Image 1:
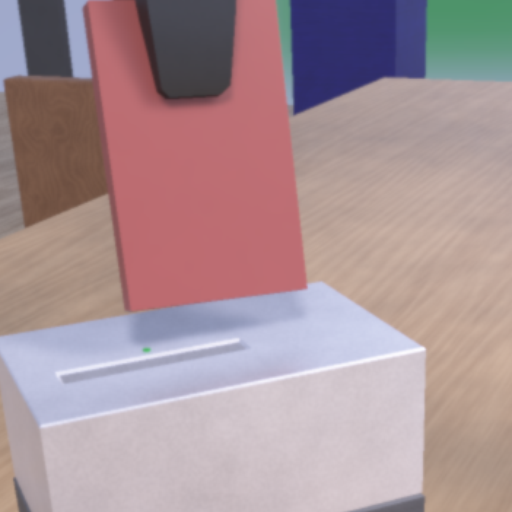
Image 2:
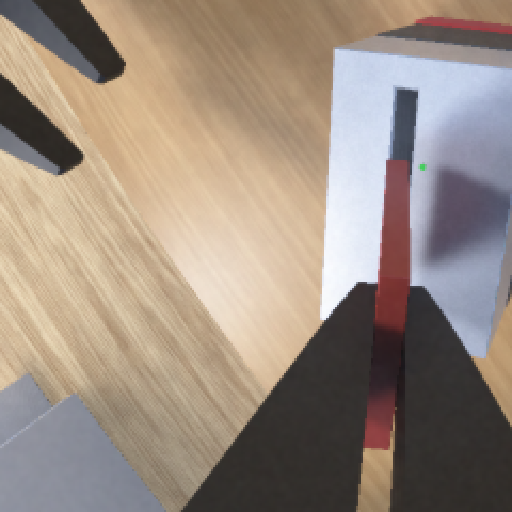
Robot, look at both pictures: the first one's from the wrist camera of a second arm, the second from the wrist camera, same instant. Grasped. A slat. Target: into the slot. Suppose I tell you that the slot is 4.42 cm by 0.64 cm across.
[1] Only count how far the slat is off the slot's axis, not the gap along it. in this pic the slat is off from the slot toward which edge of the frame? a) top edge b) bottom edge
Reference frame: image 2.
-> b
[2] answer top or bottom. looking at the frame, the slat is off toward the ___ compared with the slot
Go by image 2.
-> bottom
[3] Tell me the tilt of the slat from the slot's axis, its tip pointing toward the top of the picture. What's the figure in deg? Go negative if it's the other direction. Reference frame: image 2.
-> 3
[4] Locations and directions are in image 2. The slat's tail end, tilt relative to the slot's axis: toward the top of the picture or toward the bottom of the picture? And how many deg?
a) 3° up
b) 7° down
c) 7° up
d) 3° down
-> d
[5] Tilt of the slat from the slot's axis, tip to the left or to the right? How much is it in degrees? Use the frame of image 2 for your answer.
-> 17° left
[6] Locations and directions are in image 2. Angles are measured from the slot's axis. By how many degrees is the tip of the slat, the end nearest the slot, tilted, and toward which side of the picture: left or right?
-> 17° to the left
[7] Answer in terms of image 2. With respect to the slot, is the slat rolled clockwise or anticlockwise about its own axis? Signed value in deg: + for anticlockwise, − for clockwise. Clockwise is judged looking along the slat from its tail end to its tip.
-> 0
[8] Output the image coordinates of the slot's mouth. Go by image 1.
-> [155, 360]
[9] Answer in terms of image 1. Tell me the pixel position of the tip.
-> [218, 300]
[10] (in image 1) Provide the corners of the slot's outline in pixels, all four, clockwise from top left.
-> [58, 372], [238, 339], [248, 347], [64, 382]
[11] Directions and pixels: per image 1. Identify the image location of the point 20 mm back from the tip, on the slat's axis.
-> [207, 214]
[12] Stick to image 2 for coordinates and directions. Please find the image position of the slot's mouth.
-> [401, 163]
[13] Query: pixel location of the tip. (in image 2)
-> [391, 231]
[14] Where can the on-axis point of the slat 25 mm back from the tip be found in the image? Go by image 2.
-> [389, 272]
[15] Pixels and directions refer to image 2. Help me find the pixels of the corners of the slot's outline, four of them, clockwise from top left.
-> [396, 88], [417, 91], [405, 234], [385, 230]
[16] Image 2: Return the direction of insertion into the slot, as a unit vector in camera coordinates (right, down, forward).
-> [0.43, -0.27, 0.87]
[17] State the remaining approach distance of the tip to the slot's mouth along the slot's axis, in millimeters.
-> 11.1 mm
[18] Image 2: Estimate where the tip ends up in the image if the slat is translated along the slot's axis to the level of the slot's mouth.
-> [403, 218]
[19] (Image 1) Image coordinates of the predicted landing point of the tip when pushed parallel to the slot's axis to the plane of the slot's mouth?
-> [221, 344]
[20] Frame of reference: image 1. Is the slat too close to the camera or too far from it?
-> Too far
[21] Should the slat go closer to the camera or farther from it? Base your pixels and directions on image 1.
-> Closer
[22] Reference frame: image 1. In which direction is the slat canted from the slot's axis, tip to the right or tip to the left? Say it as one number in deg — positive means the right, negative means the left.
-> 3
